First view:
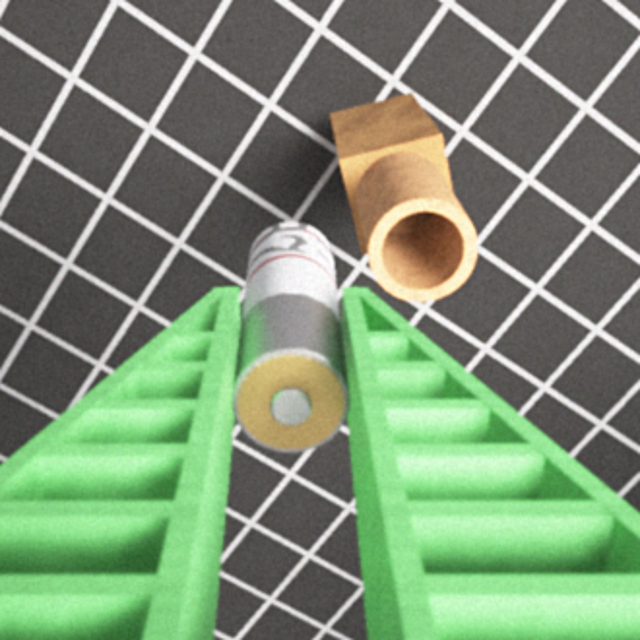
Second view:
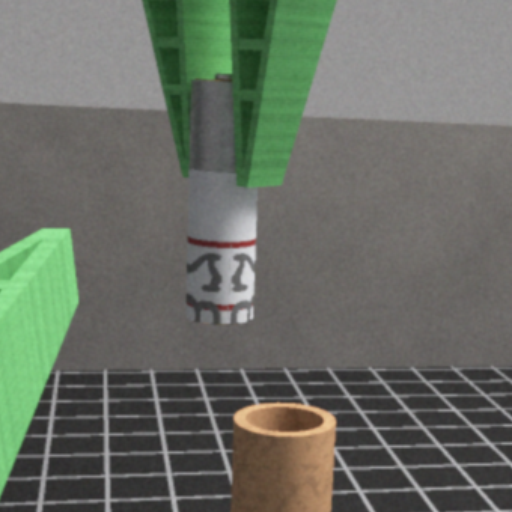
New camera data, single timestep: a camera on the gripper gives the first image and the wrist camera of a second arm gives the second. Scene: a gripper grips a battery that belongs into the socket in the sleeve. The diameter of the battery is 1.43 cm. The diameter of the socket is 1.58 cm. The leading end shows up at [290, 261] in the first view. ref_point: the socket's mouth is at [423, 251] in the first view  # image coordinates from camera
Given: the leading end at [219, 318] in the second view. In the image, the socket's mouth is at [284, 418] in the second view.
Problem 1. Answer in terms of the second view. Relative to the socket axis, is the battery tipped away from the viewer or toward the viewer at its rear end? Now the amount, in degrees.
0 degrees
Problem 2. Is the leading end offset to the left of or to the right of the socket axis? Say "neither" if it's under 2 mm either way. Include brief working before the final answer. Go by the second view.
Leading end at [219, 318], socket at [284, 418]
Gap along the axis ≈ 15.3 mm
Pushed straight in, it lands at [217, 386]
Its miss has a component of 68.7 px to the left
Scale that way ≈ 4.81 px/mm
Offset = 68.7 / 4.81 = 14.3 mm
=> Left
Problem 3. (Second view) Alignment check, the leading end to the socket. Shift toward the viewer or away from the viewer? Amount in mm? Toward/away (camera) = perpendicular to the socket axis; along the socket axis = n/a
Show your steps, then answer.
The second view: leading end at [219, 318], socket at [284, 418]
The first view: leading end at [290, 261], socket at [423, 251]
Let g be the gap along the axis, d the offset away from the second view's camera, and s the offset to the right in the second view
s ≈ -14.3 mm
In the second view it looks 20.9 mm out along the axis: 0.95 g + 0.32 d + 0.01 s = 20.9
In the first view it looks -7.0 mm out along the axis: 0.36 g - 0.86 d - 0.37 s = -7.0
Solving: g = 15.2 mm, d = 20.7 mm
=> Toward, 20.7 mm
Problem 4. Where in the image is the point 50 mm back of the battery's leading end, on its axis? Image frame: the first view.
[290, 403]
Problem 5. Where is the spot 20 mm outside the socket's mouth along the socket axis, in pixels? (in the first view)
[439, 290]
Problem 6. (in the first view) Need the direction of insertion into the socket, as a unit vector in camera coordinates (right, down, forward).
[0.00, -0.43, 0.90]
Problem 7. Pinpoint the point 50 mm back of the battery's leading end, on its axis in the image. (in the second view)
[226, 80]
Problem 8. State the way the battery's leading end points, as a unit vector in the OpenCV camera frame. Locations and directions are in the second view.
[-0.05, 0.98, 0.21]
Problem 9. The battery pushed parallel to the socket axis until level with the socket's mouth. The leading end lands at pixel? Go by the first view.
[290, 233]
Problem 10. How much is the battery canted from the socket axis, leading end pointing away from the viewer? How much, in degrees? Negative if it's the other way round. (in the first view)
0
